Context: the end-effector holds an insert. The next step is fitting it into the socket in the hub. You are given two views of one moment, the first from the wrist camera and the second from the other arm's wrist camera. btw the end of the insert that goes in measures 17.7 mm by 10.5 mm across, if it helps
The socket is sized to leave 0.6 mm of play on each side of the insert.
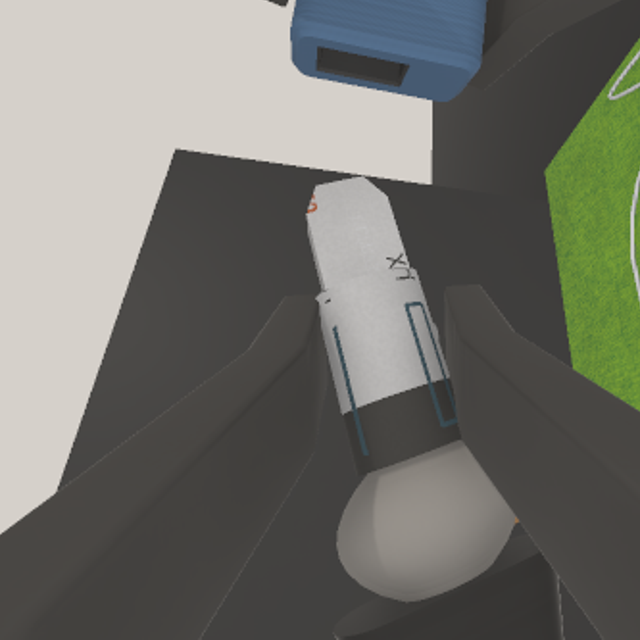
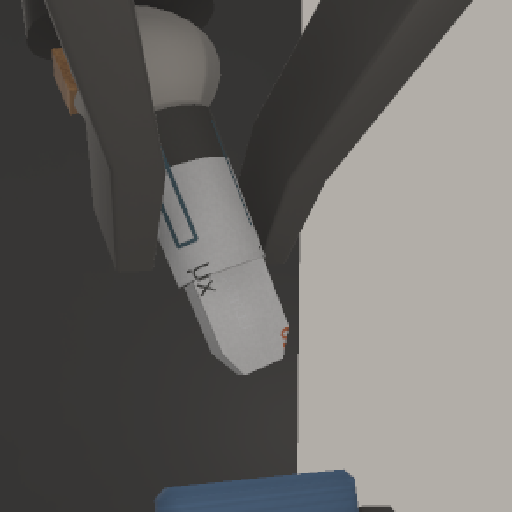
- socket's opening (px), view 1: [361, 68]
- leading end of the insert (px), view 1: [339, 186]
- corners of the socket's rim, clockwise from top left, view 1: [321, 48], [406, 65], [397, 85], [319, 70]
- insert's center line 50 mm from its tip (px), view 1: [402, 413]
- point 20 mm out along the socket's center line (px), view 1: [349, 150]
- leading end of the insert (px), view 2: [260, 366]
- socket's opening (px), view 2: [273, 476]
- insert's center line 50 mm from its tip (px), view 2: [178, 160]
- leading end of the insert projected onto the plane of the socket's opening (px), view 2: [270, 477]
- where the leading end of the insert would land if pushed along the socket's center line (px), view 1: [355, 76]
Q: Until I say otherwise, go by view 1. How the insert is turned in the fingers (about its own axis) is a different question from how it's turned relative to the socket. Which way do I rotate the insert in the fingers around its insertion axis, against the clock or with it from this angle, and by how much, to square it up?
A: Against the clock, 7°
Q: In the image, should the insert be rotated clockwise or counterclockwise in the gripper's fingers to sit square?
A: counterclockwise
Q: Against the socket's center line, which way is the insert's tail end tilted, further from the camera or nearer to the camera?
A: nearer
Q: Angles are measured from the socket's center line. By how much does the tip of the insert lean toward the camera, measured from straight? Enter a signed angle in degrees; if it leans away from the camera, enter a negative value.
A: -15°
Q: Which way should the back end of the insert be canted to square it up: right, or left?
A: It should be canted left.
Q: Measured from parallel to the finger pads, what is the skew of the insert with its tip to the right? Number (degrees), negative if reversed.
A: -14
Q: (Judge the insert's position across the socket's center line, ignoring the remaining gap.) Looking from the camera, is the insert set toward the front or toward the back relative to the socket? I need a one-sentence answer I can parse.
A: It is set toward the back.
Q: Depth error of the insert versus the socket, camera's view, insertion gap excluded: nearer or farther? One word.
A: farther
